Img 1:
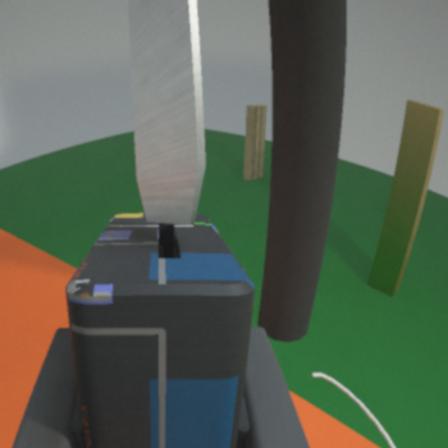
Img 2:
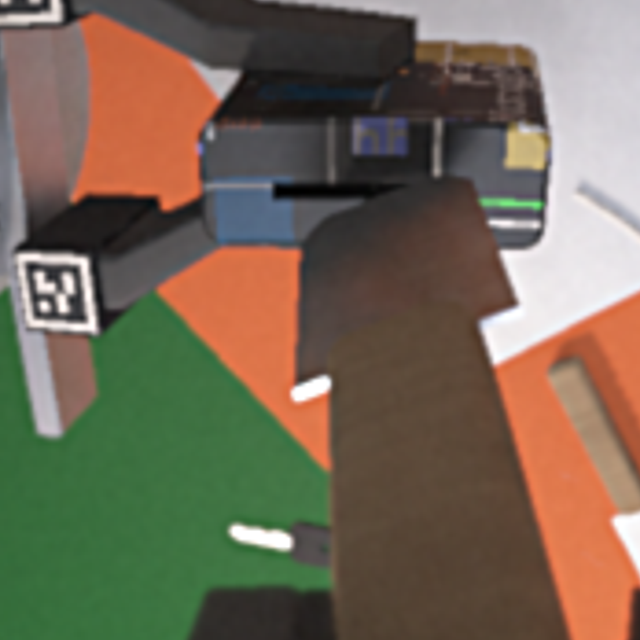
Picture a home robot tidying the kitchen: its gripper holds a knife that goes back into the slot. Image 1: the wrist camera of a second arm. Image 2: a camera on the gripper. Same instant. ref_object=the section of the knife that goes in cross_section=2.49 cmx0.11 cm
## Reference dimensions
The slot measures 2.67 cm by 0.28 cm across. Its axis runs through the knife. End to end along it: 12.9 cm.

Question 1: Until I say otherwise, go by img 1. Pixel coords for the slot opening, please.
x=167, y=236
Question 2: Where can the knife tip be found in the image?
x=167, y=223
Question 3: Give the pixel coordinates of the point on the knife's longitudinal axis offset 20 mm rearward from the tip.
x=161, y=99
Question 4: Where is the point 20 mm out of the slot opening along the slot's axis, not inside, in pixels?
x=168, y=104
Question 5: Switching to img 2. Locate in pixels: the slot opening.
x=364, y=191
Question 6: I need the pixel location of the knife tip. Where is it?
x=383, y=196
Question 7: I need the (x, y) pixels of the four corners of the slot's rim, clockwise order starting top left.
x=271, y=182, x=458, y=185, x=457, y=203, x=271, y=200
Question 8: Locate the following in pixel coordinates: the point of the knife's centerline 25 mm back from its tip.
x=393, y=257
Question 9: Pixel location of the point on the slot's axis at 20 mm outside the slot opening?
x=350, y=245
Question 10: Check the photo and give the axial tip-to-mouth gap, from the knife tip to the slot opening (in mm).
1.6
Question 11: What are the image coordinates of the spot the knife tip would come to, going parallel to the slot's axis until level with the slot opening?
x=384, y=192
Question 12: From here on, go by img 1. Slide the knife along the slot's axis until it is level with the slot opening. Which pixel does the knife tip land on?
x=167, y=233
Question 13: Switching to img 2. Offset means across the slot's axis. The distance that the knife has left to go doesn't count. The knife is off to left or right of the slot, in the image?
Right
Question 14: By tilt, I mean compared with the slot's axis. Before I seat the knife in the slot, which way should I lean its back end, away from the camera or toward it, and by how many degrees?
Away from the camera, by 4 degrees.
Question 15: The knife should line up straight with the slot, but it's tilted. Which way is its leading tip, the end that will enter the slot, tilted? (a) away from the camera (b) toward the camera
a
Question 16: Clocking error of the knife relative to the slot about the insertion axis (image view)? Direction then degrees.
CCW 21 deg
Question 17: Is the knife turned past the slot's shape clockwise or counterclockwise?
counterclockwise
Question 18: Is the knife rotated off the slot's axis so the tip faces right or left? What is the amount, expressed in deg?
6 degrees left
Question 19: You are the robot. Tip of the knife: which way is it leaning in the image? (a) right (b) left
b
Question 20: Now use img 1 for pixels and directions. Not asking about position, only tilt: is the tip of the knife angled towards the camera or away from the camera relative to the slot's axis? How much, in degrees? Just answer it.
7 degrees towards
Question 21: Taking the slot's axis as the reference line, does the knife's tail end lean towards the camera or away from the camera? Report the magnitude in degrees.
7 degrees away
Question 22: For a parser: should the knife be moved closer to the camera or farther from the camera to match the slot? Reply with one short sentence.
It should be moved closer to the camera.
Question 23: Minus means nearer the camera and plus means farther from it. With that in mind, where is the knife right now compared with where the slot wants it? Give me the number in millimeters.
+2.9 mm
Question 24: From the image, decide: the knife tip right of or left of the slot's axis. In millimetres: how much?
0.0 mm
